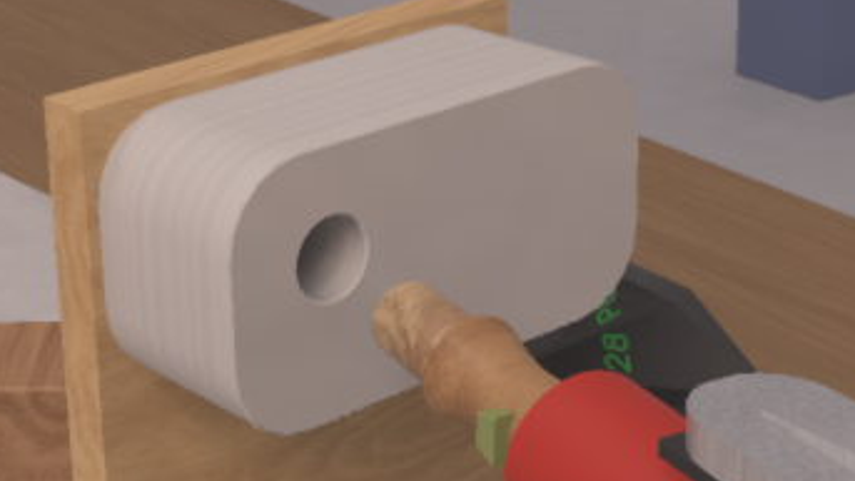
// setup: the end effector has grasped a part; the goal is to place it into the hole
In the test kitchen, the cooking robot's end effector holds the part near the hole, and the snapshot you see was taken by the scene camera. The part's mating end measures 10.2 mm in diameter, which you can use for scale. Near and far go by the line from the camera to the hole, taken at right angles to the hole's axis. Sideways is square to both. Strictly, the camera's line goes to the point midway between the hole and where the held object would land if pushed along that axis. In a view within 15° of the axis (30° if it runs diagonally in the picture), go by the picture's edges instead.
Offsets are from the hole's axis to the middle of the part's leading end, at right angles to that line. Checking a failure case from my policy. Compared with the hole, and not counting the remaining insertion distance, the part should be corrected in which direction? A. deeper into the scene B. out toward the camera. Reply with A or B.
B

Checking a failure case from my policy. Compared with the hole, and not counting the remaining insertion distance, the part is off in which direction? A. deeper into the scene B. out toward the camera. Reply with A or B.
A

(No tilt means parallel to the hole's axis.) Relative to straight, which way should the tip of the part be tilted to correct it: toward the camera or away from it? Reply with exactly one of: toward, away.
toward

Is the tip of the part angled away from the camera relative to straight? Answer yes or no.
yes

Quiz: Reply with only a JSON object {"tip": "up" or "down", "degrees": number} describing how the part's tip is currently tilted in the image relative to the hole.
{"tip": "up", "degrees": 9}

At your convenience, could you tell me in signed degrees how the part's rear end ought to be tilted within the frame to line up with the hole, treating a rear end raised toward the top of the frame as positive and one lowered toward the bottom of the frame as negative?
+9°

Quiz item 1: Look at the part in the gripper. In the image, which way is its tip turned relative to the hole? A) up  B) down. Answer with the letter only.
A

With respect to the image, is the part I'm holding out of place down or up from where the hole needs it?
down

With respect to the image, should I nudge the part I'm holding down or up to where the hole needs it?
up

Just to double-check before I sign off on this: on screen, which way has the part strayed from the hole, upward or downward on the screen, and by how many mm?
Downward, 3.1 mm
